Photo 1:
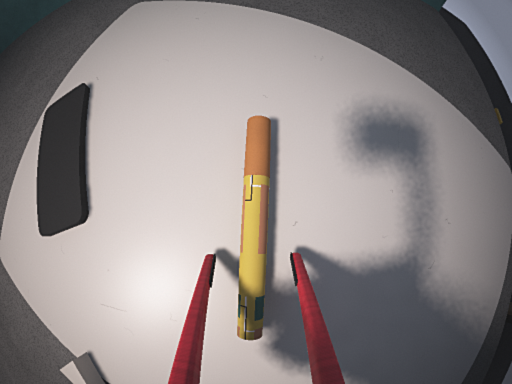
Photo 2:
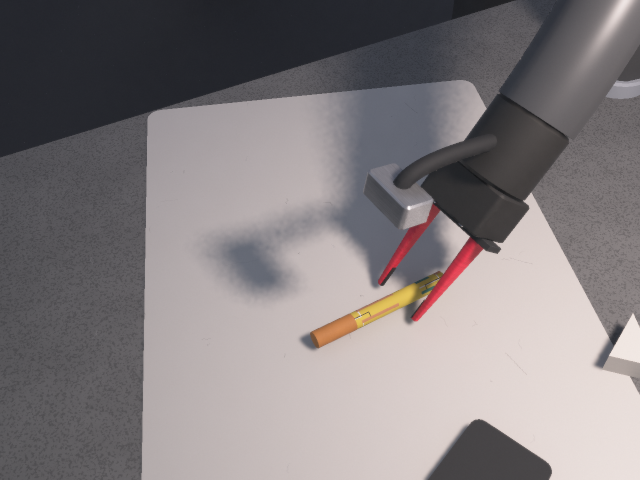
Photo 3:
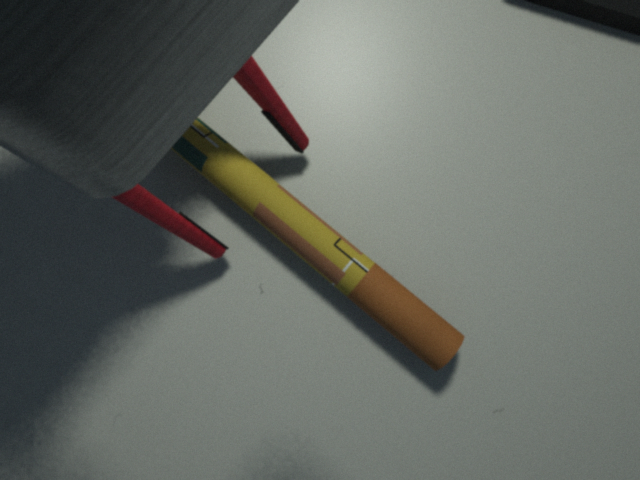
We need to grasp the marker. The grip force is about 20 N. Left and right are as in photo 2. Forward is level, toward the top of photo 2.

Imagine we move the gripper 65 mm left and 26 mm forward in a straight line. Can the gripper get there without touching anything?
No
